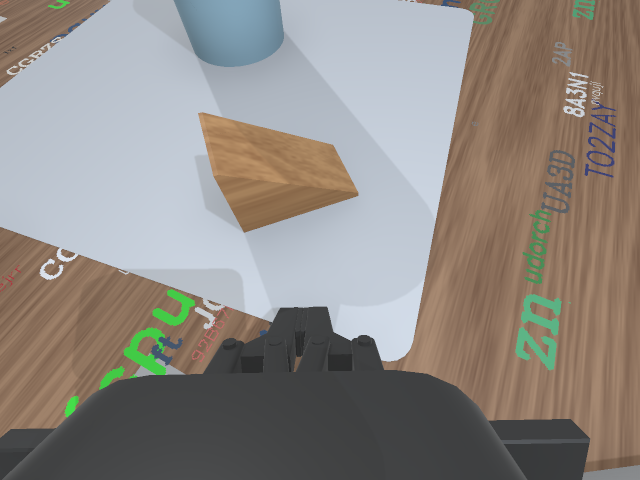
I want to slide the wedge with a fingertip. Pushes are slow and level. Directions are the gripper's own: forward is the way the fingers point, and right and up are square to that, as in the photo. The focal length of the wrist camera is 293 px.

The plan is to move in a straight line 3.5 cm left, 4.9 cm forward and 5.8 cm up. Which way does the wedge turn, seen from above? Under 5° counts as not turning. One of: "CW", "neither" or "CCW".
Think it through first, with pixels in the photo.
The push goes from (304, 318) to (242, 182).
In the photo, it goes mostly up.
The center of mass is at (270, 174). Projected to the push's height, it's at (272, 180).
The push's line passes left of the center of mass.
Pushing up, left of the center of mass, turns it clockwise.
Answer: CW
